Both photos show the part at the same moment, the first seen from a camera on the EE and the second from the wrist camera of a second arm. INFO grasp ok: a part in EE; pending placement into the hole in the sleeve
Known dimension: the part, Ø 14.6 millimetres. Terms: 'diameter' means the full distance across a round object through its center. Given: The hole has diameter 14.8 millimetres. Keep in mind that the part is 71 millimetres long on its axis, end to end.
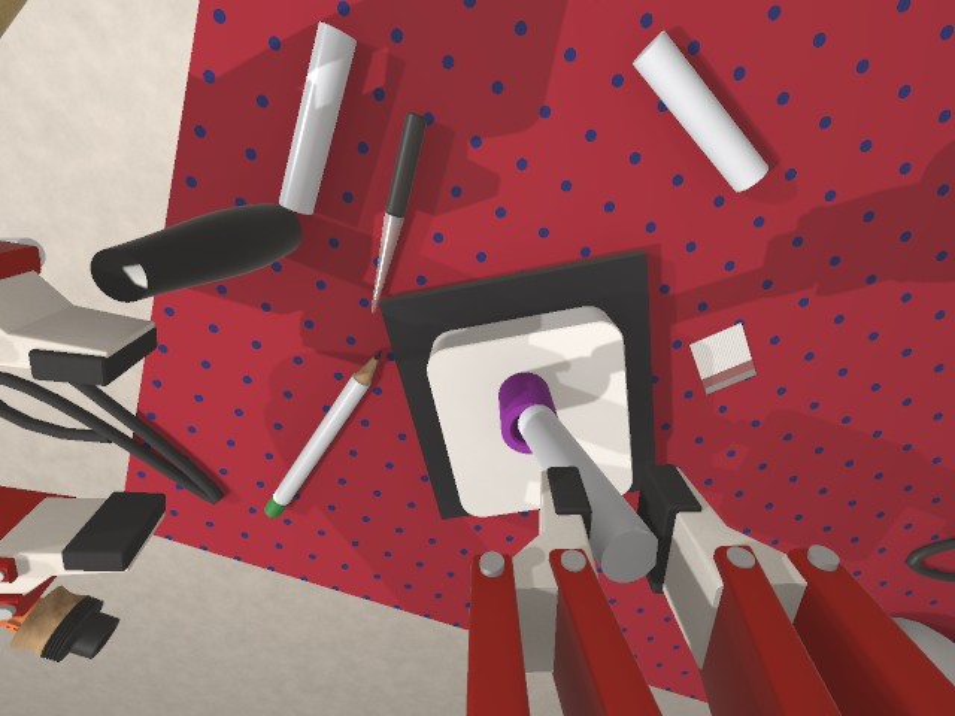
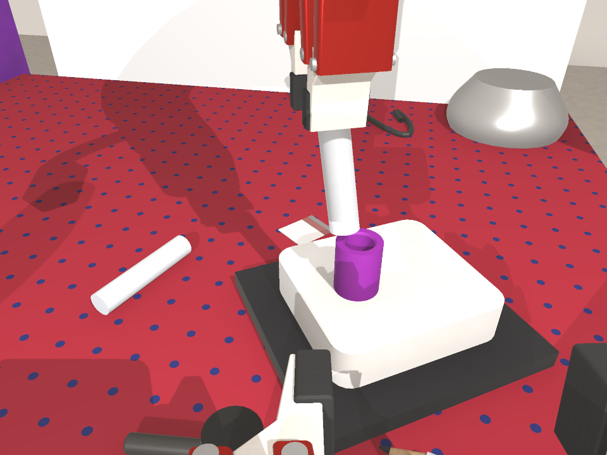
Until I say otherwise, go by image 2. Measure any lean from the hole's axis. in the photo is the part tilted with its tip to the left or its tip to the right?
right
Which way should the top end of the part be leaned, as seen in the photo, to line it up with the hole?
Right
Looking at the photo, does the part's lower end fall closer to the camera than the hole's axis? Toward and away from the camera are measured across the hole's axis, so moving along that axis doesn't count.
Yes
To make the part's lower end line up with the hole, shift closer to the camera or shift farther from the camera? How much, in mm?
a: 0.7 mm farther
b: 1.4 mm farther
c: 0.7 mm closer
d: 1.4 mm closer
b
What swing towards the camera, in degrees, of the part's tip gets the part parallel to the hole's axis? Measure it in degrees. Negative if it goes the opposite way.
-8
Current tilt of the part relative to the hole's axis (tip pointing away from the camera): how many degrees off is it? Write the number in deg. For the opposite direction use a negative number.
-8
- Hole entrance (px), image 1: [530, 429]
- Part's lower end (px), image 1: [536, 422]
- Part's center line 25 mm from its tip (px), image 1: [559, 455]
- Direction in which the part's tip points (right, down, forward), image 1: [-0.18, -0.29, 0.94]
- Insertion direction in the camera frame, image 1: [0.01, -0.39, 0.92]
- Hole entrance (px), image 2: [359, 241]
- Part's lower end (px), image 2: [344, 229]
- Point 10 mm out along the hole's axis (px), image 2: [361, 224]
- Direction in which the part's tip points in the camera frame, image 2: [0.13, 0.91, 0.40]
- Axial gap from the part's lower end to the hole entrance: 7.3 mm
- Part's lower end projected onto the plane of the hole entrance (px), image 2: [343, 241]
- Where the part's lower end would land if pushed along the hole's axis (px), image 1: [534, 412]
